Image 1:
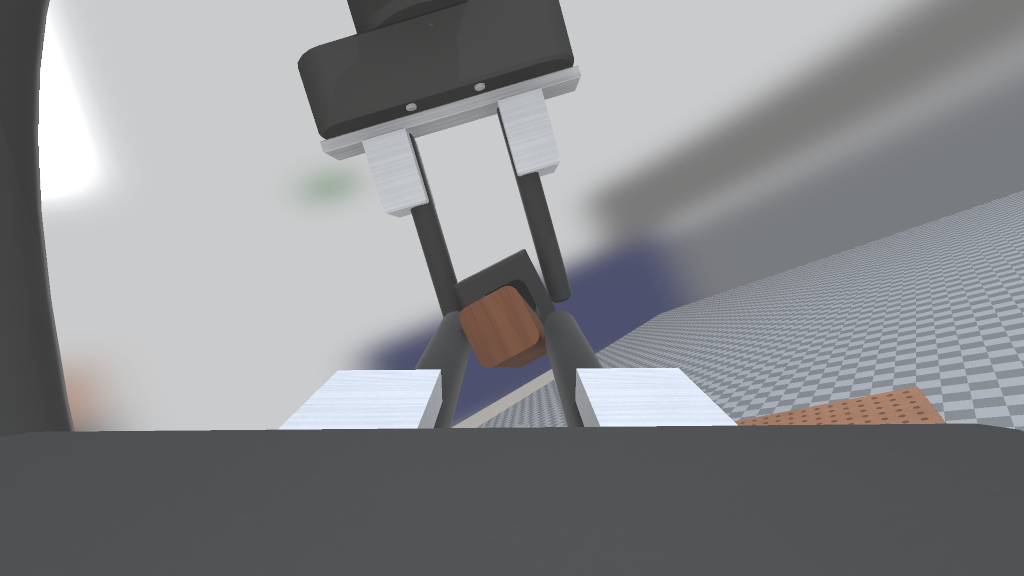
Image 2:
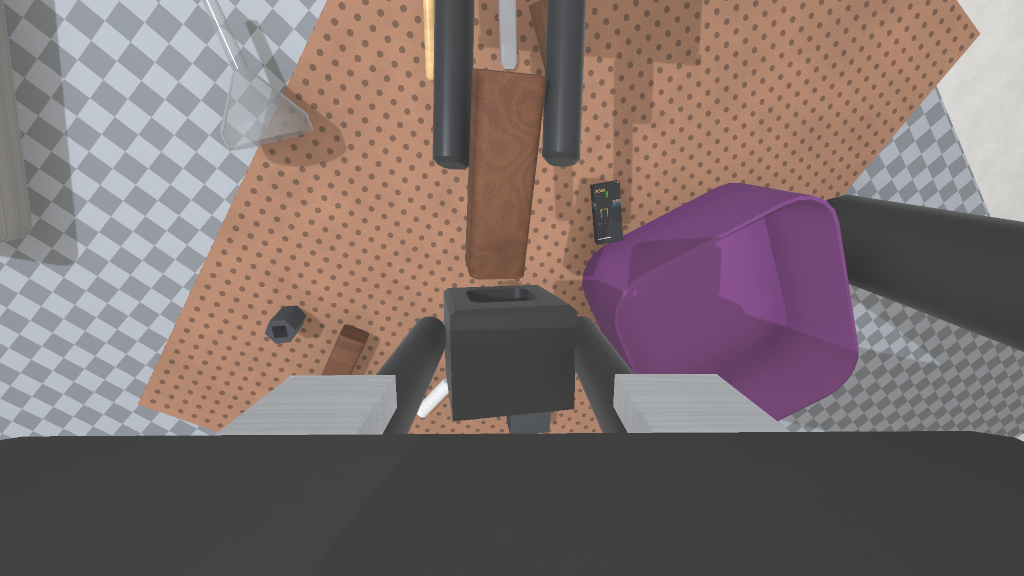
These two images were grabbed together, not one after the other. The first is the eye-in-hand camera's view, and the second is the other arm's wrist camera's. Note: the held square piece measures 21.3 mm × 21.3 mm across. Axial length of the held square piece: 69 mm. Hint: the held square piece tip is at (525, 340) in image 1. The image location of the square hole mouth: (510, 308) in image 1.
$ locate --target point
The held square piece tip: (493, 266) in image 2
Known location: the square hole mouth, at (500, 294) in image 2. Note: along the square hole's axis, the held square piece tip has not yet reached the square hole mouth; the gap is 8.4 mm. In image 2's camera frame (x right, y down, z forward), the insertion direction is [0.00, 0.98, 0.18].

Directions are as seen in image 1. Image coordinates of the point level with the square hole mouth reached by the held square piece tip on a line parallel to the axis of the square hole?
(524, 336)
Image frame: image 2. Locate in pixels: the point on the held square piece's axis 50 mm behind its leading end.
(503, 135)
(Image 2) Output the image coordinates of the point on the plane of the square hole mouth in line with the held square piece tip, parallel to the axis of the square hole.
(493, 287)
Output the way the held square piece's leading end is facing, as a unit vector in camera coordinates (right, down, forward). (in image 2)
[-0.09, 0.88, 0.47]
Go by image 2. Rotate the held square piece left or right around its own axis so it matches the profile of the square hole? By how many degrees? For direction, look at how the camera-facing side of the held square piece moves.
left, 1°
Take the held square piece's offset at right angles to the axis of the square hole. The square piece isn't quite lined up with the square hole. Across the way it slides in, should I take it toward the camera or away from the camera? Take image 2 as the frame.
toward
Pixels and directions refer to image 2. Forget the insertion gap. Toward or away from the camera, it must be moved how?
Toward the camera
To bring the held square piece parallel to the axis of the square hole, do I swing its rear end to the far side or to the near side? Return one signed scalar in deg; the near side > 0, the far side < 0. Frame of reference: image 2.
-18
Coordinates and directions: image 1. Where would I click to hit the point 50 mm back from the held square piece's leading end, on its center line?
(508, 331)
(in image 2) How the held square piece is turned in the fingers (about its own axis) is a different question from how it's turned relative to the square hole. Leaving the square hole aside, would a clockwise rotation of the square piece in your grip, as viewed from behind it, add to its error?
No
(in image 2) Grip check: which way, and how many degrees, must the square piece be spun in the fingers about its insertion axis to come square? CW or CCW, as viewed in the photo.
CW 27°
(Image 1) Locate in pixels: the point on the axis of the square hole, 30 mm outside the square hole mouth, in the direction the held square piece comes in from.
(511, 318)
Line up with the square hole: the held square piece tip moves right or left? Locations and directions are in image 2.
right
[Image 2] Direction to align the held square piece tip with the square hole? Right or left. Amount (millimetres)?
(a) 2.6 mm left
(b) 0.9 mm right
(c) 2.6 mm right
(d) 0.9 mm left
c
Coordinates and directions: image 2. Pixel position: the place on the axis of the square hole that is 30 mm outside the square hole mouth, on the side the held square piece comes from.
(500, 211)
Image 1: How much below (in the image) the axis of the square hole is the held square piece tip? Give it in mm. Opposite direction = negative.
14.1
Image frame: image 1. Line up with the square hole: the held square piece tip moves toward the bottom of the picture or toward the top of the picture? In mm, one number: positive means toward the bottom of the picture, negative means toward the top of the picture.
-14.1
